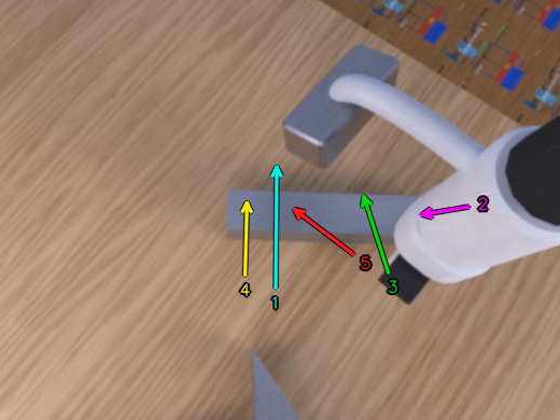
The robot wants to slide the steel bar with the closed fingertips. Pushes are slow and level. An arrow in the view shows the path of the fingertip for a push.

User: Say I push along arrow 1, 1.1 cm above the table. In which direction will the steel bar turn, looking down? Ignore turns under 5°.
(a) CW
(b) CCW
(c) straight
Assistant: a
